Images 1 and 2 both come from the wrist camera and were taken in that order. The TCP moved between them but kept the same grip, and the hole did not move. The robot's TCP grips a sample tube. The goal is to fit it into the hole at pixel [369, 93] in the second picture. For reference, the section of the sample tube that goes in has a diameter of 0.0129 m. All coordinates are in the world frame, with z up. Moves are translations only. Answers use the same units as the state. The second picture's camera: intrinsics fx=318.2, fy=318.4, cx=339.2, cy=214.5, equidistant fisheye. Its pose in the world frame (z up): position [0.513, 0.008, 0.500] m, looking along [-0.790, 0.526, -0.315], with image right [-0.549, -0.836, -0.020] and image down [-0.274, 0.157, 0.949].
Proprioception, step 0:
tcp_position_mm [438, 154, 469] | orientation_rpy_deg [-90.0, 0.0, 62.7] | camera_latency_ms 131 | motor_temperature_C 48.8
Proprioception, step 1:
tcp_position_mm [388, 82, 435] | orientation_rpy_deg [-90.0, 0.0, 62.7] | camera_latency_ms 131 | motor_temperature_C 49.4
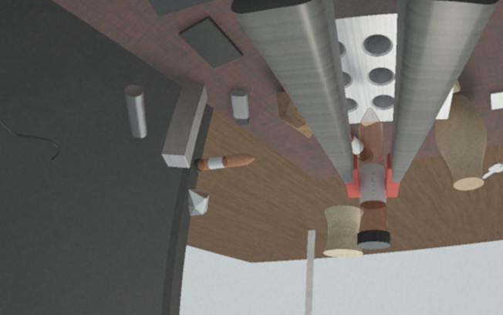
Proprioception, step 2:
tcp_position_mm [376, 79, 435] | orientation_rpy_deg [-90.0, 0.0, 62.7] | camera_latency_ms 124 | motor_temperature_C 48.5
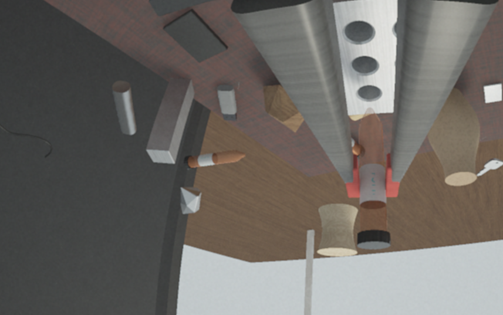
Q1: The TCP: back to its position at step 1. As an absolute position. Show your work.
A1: Now at [376, 79, 435]
Move by [12, 3, 0]
x: 376 + 12 = 388
y: 79 + 3 = 82
z: 435 + 0 = 435
So: [388, 82, 435]
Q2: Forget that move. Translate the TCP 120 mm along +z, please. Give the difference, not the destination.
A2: [0, 0, 120]
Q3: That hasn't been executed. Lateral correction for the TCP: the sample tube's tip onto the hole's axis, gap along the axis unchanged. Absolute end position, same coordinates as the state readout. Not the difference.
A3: [376, 79, 435]
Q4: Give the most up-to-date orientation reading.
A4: [-90.0, 0.0, 62.7]
